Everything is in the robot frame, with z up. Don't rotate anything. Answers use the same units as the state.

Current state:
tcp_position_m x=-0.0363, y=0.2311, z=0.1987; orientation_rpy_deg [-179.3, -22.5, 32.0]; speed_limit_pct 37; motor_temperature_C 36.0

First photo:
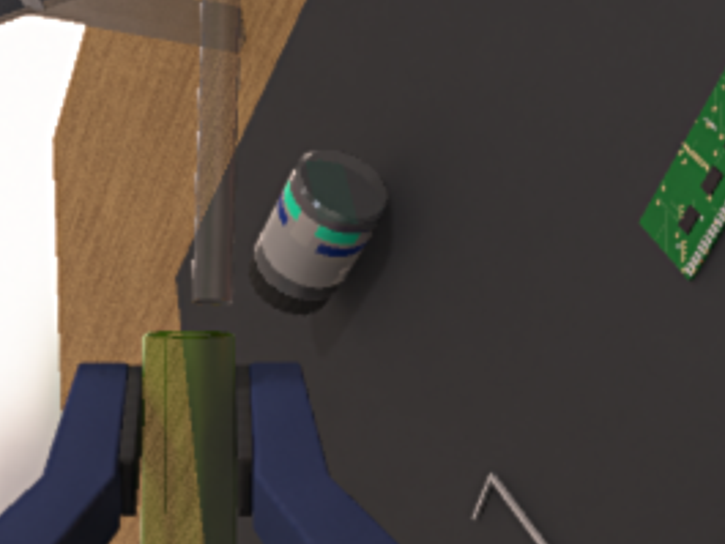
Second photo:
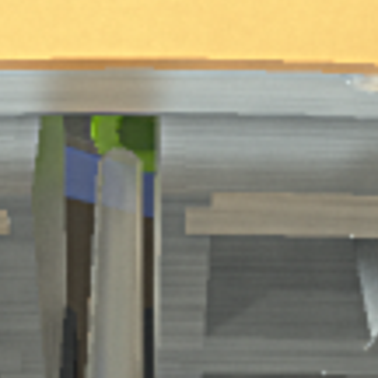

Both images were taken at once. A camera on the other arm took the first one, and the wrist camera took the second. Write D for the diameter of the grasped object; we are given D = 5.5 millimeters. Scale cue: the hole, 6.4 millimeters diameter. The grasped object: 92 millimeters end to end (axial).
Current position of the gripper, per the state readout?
x=-0.0363, y=0.2311, z=0.1987
